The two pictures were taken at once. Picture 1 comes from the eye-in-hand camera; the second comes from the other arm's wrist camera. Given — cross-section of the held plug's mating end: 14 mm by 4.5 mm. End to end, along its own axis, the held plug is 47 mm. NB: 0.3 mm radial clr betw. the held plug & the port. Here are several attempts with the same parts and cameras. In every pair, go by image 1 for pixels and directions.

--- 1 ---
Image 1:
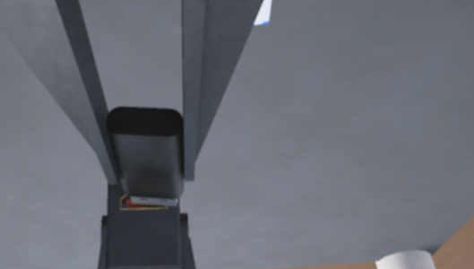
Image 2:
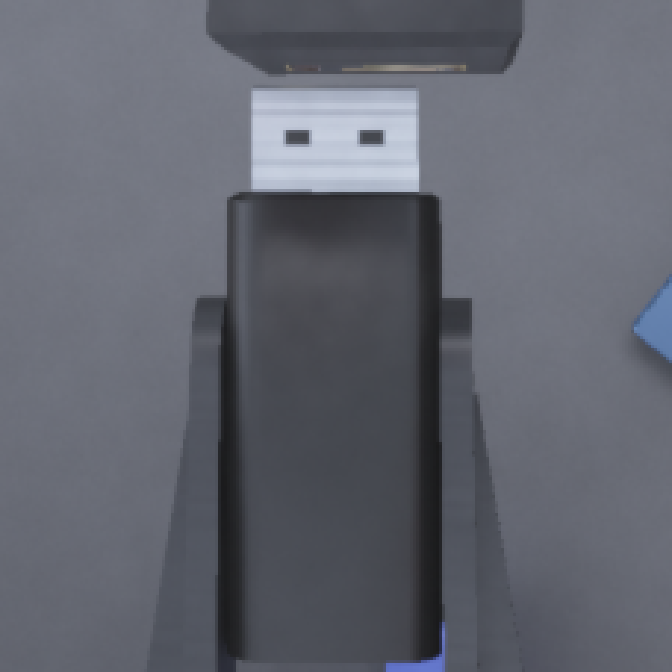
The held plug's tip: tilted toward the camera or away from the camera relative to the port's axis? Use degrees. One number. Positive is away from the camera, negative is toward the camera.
-1
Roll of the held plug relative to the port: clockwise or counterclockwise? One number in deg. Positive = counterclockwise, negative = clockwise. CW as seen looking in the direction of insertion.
-6

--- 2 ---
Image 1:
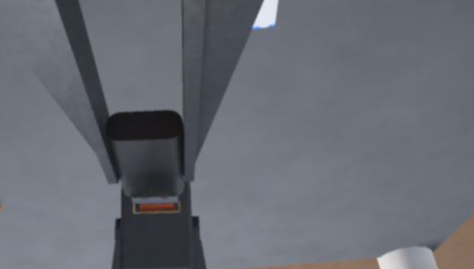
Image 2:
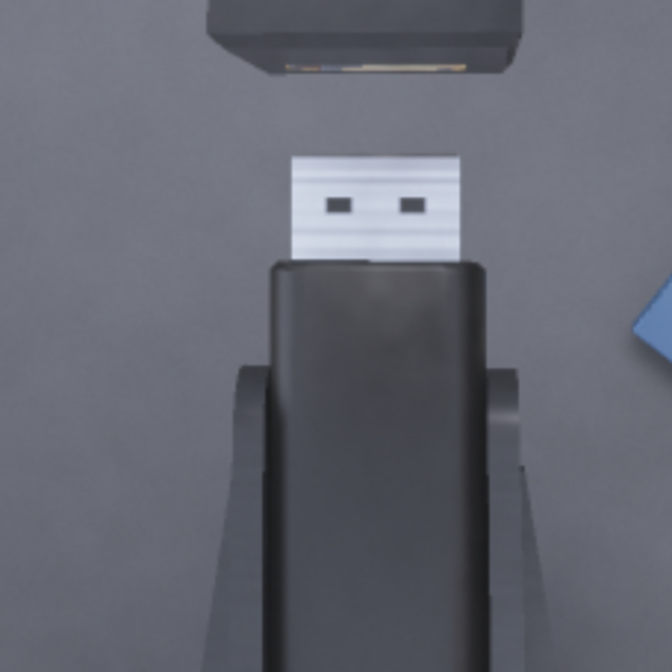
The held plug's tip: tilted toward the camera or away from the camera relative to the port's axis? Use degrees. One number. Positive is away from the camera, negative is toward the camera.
0
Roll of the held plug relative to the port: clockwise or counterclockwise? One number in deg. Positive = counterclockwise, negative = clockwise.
0

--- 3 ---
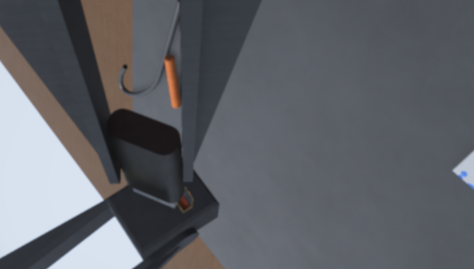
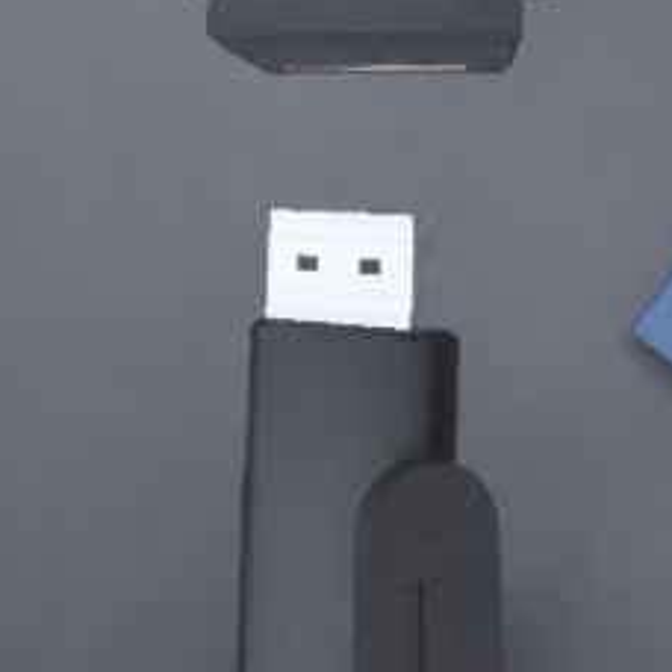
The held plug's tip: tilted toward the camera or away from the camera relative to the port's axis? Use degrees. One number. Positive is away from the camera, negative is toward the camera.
2
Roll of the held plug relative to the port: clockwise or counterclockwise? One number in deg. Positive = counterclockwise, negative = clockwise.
32

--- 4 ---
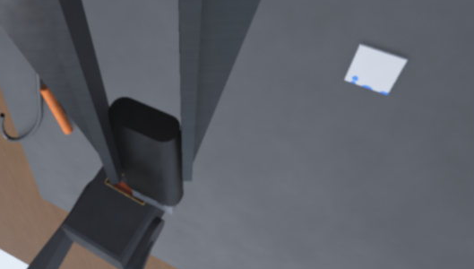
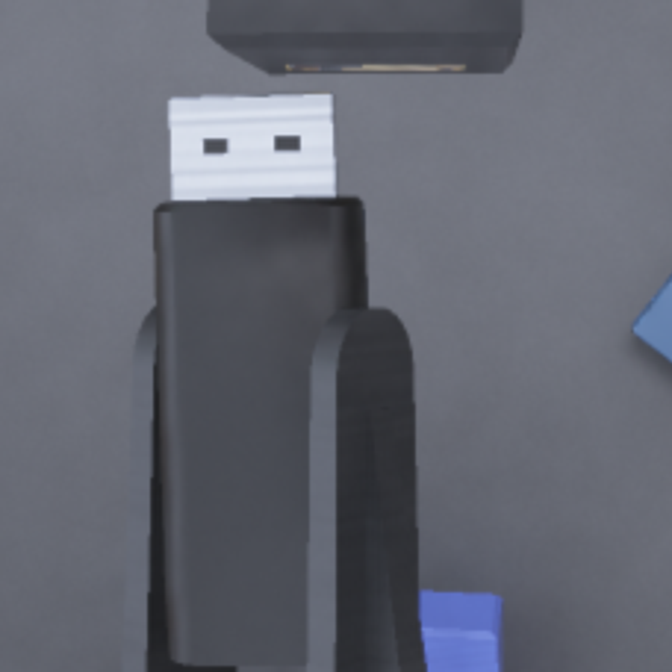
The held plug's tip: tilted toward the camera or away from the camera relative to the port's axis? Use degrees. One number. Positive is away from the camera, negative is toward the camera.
-3
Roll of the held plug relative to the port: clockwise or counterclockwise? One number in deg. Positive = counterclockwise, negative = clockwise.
3

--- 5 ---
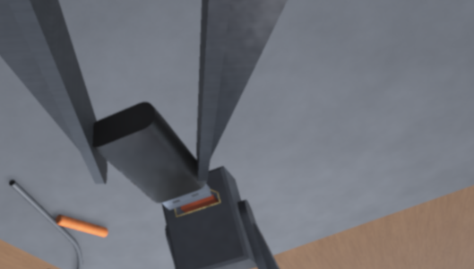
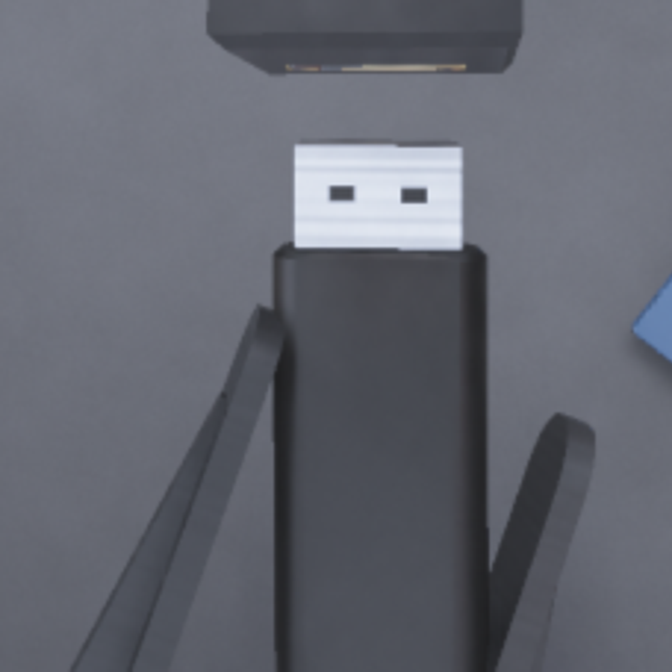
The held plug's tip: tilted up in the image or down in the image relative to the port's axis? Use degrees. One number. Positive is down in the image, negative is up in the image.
6
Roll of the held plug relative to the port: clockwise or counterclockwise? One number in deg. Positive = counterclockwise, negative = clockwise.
0
